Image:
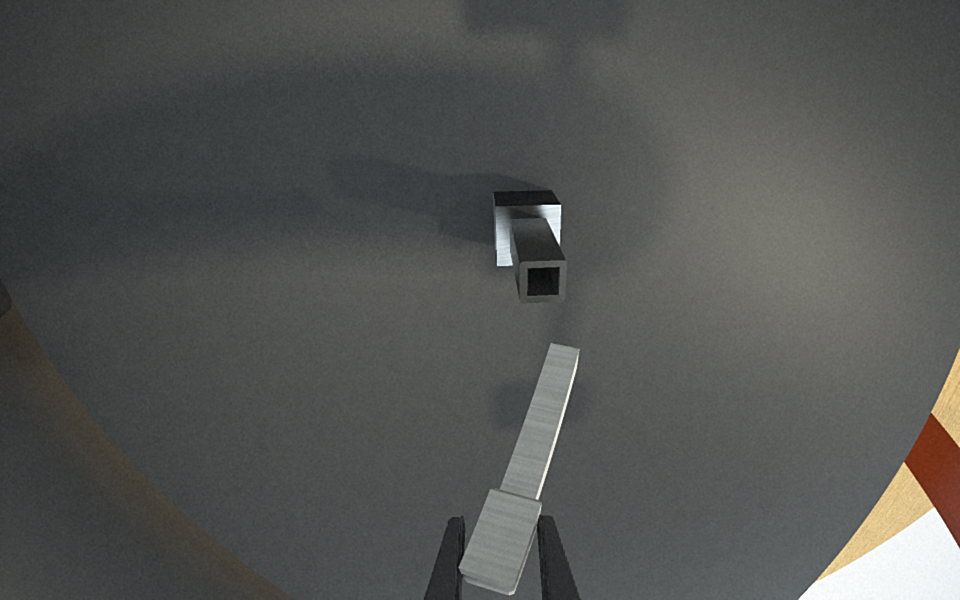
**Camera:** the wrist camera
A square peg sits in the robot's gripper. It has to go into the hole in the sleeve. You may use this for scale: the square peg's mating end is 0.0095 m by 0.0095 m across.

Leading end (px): [564, 354]
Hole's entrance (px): [543, 282]
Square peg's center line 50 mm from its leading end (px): [520, 491]
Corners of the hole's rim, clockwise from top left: [527, 268], [559, 267], [557, 295], [527, 296]
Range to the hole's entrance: 14.8 cm
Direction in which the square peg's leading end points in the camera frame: [0.34, -0.65, 0.68]
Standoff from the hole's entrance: 18.4 mm
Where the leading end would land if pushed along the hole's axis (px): [555, 323]
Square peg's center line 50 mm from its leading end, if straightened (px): [598, 477]

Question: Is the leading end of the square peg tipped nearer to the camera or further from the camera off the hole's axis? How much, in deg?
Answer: Nearer, 5 deg

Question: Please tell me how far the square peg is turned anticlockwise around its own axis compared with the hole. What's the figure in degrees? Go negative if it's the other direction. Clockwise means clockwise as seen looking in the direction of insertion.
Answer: 0

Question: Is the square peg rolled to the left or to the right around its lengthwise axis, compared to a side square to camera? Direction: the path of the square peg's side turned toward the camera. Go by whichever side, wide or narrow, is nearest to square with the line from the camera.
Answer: Left

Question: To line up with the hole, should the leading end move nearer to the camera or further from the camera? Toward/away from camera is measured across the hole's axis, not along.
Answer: Nearer

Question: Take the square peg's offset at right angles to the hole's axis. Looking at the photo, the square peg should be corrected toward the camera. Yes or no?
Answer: Yes
